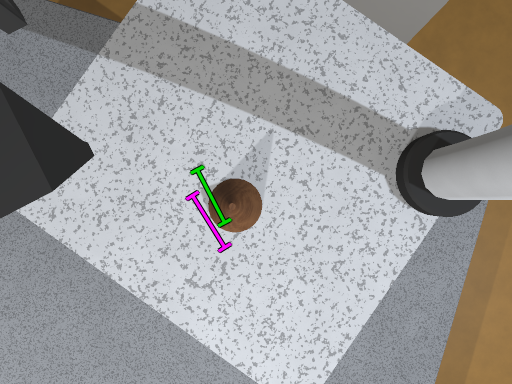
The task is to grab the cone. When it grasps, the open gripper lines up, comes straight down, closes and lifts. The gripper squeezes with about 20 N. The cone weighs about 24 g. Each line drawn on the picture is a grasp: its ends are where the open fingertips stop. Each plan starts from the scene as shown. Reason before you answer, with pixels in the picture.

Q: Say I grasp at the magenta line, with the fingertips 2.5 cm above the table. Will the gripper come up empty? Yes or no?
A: Open fingertips: [192, 195] and [224, 247]
Way in: clear.
Between the pads: nothing. They close 1.2 cm to the side of it.
Answer: Yes

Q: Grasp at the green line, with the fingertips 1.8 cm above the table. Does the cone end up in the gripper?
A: Open fingertips: [197, 169] and [224, 222]
Way in: a finger hits the cone at [228, 220].
Answer: No.
